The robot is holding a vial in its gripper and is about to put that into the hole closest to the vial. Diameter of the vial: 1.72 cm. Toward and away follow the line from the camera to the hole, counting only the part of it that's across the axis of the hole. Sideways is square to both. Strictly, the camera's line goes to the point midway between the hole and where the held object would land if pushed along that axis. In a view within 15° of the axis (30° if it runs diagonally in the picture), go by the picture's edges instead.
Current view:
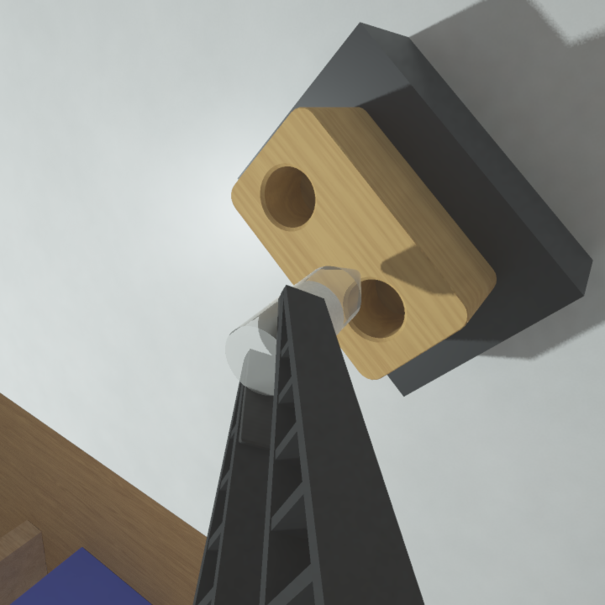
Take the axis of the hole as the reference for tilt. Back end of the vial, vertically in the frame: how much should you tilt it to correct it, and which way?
5°, up

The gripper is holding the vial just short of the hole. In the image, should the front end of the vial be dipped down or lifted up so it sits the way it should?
down

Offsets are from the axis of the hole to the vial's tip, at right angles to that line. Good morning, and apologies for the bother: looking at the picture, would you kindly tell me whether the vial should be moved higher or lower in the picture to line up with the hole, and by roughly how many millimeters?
Lower, by 12 mm

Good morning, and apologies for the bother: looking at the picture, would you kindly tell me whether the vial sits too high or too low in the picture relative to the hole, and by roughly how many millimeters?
Too high, by 12 mm

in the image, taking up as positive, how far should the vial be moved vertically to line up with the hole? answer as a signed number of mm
-12 mm
